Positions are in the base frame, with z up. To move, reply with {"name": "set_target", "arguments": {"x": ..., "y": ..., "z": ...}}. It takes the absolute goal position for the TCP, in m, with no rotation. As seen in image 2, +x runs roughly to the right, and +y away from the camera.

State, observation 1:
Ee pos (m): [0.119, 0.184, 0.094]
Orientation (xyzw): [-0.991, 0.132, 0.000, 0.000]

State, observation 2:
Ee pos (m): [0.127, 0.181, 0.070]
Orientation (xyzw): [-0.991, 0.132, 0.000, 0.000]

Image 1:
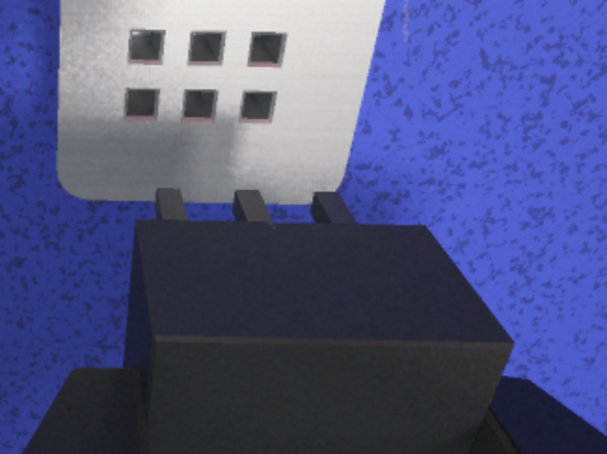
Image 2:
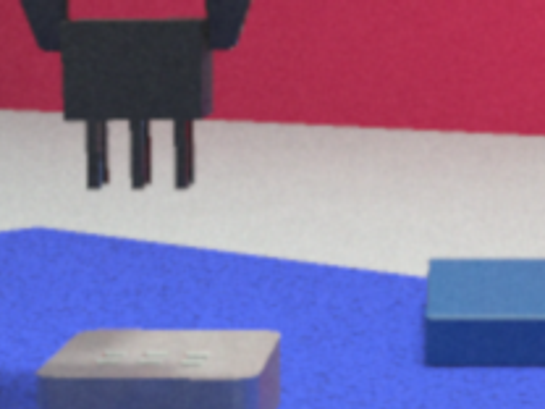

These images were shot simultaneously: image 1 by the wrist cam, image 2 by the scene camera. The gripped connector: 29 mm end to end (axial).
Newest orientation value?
[-0.991, 0.132, 0.000, 0.000]
